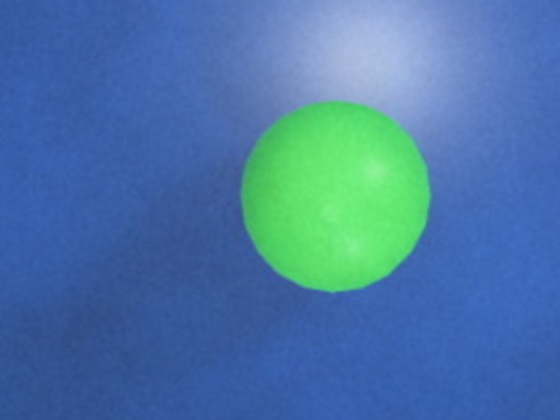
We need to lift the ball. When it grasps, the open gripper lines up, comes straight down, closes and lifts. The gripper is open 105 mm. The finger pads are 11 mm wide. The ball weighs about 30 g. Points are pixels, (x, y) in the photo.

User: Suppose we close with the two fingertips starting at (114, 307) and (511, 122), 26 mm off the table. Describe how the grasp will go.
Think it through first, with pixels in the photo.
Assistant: Way in: clear.
The fingers overlap it by 19 mm from their tips.
Width at the pads: 43 mm
Once gripped, the pads press on it about 10° from head-on.
Weight: about 30 g
Center of mass: (335, 194), 2 mm horizontally from the middle of where it's gripped
The pads can hold that.
Answer: It's held firmly, and lifts cleanly.
